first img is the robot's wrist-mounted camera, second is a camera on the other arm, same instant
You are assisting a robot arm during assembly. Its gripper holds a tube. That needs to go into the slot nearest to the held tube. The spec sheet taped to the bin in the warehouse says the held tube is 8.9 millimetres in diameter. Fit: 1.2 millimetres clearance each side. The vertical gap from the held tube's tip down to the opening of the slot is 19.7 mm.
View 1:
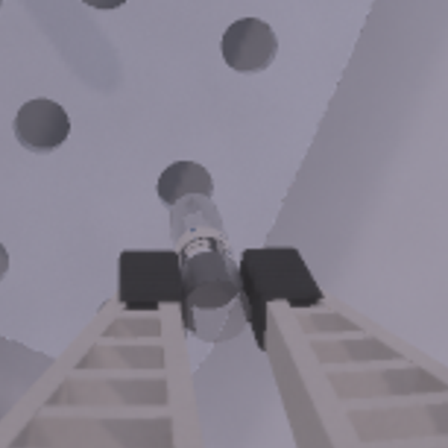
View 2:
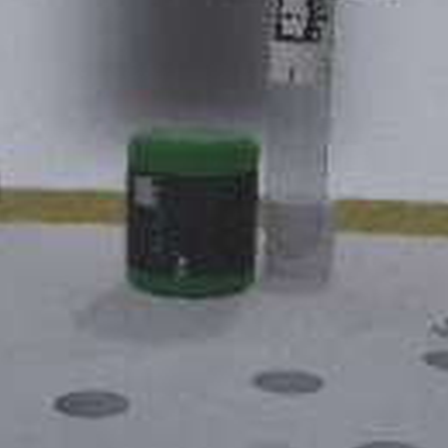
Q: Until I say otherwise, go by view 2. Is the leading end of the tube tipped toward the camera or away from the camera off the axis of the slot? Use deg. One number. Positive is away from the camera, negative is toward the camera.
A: 0
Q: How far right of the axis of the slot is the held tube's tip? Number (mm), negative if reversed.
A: -0.4
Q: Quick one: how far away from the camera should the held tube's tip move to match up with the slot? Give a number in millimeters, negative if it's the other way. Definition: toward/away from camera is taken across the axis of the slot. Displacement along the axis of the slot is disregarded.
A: 0.0
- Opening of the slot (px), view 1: (185, 187)
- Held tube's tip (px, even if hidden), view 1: (193, 211)
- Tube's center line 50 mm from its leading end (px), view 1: (215, 307)
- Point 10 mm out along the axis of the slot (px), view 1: (188, 200)
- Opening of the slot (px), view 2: (288, 381)
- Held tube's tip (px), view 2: (292, 255)
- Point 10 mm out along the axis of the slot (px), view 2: (291, 319)
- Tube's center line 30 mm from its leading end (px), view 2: (301, 52)
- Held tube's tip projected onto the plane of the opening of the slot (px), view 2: (285, 381)
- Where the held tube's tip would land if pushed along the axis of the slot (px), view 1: (186, 186)
